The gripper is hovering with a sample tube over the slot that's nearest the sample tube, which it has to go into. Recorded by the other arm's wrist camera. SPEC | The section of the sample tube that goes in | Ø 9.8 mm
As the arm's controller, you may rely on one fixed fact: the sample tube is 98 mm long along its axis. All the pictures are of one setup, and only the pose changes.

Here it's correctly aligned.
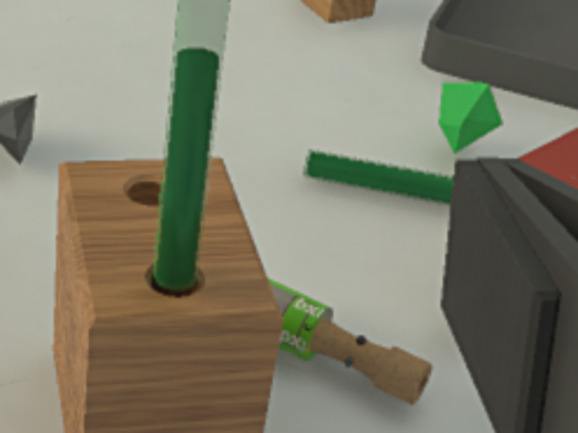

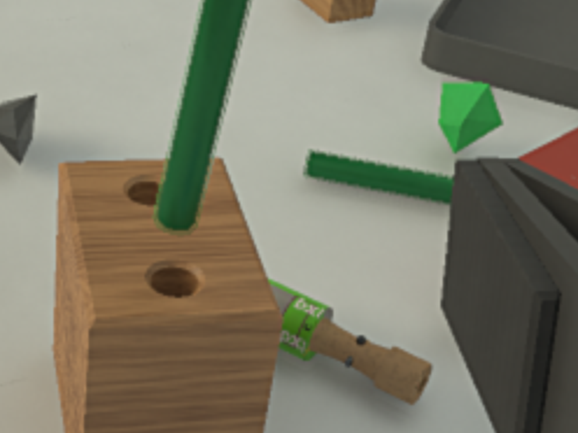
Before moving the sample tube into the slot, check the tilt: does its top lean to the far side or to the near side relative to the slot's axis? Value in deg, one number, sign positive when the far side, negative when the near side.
4
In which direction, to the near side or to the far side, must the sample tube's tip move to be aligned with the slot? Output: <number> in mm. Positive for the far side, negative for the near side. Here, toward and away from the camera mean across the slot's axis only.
-3
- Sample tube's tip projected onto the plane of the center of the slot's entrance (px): [170, 267]
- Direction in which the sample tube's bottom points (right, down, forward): [-0.18, 0.83, 0.52]
